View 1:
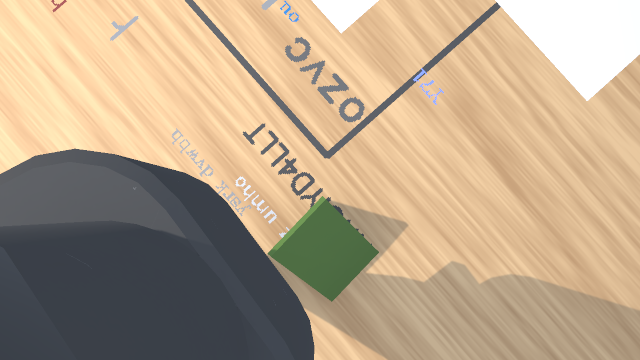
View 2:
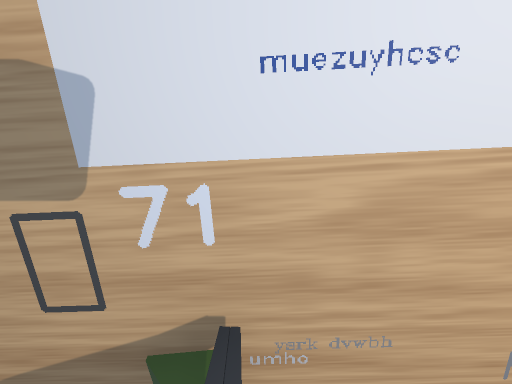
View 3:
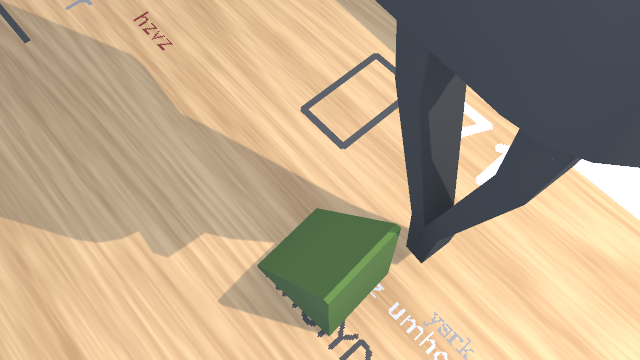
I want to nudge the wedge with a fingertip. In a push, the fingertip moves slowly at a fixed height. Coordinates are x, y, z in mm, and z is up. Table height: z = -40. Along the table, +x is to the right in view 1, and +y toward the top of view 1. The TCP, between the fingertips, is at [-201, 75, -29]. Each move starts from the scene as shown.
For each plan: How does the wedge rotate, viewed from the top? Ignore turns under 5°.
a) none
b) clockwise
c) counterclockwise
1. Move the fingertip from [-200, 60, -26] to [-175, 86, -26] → b
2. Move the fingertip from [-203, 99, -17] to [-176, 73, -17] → c
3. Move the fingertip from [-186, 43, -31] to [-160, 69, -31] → c
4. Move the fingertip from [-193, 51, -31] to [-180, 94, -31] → b
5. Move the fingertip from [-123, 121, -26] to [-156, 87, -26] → b
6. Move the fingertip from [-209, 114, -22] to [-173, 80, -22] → c
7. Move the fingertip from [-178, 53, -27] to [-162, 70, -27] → c
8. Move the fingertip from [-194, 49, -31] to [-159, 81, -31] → c
